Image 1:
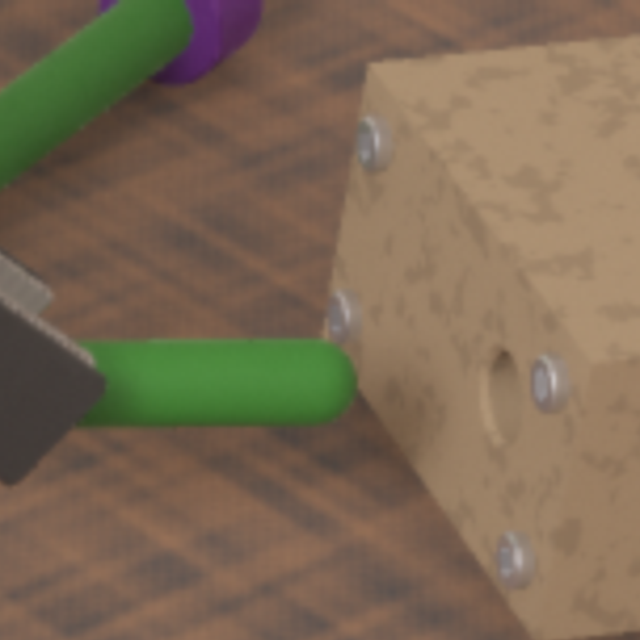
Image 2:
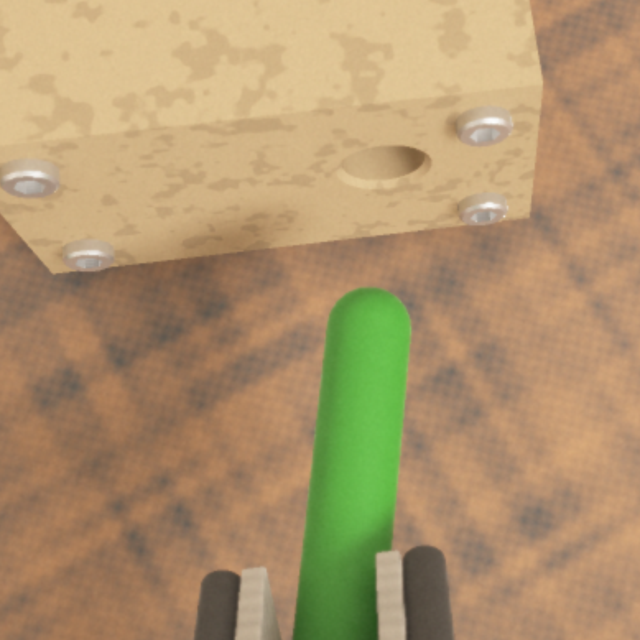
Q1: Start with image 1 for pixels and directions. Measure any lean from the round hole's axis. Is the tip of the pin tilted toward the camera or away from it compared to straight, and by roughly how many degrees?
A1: Toward the camera, 10°
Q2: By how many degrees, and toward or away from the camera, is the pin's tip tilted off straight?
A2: 10 degrees, toward the camera.
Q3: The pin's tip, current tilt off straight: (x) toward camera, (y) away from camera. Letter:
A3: x
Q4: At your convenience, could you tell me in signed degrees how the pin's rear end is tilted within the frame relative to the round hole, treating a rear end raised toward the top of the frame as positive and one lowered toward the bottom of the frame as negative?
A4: +6°
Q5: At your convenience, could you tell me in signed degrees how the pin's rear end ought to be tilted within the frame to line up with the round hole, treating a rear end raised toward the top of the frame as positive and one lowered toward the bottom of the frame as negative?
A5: -6°
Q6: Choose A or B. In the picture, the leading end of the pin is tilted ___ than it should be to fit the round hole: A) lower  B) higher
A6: A
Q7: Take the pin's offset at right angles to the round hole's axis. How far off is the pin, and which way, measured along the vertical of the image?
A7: 2.9 mm toward the top
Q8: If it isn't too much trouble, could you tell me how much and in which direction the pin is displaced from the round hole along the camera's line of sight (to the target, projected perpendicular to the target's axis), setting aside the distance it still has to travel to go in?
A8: 0.9 mm away from the camera
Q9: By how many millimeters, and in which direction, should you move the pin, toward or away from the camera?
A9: 0.9 mm toward the camera
